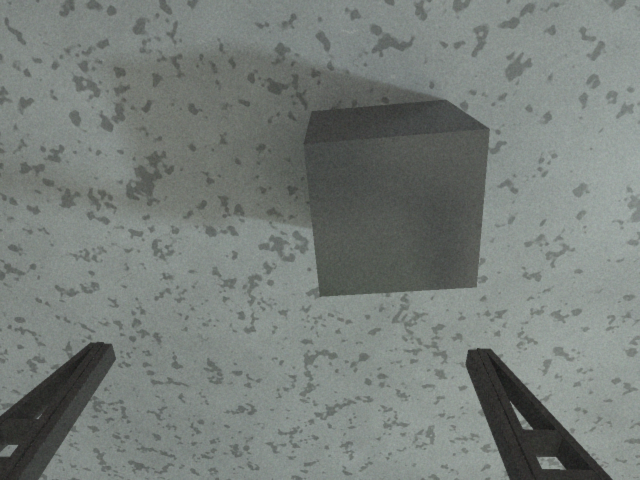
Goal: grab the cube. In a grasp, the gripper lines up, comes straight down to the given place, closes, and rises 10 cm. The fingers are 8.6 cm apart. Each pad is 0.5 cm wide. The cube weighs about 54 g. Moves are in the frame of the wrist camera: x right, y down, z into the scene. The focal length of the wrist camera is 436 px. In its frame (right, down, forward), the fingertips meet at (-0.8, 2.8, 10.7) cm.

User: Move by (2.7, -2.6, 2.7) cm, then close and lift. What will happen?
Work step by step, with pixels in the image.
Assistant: Open fingertips: (243, 244) and (524, 247)
Their height above the table: 1.2 cm
Way in: clear.
The fingers overlap it by 2.7 cm from their tips.
They meet a corner or a slope.
That's too steep for friction to hold.
Answer: It slips out as the fingers close.

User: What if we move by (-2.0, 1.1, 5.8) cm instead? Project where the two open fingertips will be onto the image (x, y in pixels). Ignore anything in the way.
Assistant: (135, 339) and (361, 343)

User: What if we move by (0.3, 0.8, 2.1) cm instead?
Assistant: (157, 359) and (451, 364)
